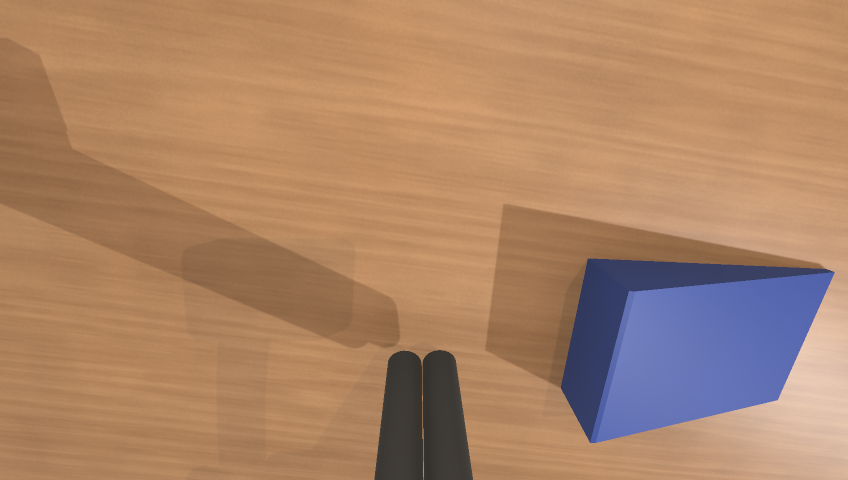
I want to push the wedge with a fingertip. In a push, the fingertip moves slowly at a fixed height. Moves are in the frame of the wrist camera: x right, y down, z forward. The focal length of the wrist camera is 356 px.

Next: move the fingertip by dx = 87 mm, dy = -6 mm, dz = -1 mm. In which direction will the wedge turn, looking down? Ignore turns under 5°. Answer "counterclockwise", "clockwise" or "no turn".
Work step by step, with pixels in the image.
The push goes from [422, 374] to [669, 358].
In the image, it goes mostly right.
The center of mass is at [672, 344]. Projected to the push's height, it's at [684, 355].
The push's line passes through the center of mass.
Pushing right, through the center of mass, slides it with almost no turn.
Answer: no turn

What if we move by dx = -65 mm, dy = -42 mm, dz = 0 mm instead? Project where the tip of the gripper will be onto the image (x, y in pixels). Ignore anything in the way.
[239, 255]
